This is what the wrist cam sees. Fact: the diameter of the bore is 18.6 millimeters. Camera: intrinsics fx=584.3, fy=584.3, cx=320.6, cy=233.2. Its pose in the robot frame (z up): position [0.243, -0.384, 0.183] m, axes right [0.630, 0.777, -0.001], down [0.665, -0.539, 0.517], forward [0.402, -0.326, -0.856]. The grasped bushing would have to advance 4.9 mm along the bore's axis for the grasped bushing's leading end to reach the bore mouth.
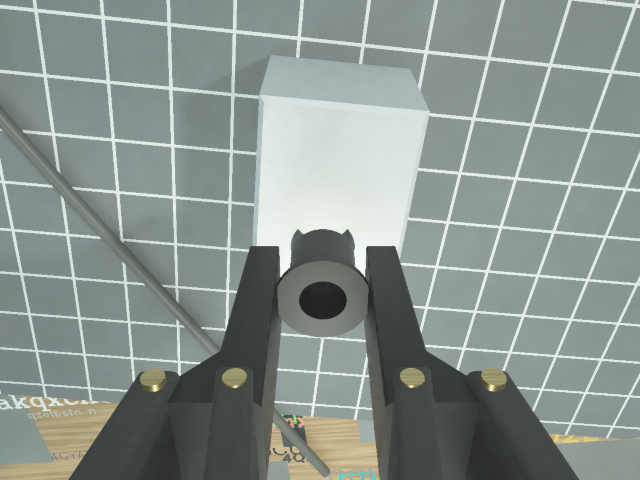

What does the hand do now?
It's lined up and straight, so slide it straight in.

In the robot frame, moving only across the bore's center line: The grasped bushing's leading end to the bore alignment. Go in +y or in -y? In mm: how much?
0.0 mm

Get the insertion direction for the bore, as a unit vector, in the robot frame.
[0.00, 0.00, -1.00]

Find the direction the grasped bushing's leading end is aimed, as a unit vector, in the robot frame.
[0.00, 0.00, -1.00]

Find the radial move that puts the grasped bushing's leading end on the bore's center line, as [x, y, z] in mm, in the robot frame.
[0.0, 0.0, 0.0]
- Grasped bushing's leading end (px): (322, 256)
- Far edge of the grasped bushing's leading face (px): (322, 282)
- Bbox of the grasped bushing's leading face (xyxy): [291, 229, 354, 282]
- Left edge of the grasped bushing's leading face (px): (291, 256)
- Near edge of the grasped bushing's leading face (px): (322, 229)
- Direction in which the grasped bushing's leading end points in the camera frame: [0.00, -0.52, 0.86]
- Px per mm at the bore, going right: 3.5
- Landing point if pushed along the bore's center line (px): (322, 246)
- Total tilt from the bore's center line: 0 degrees
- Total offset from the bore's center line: 0.0 mm
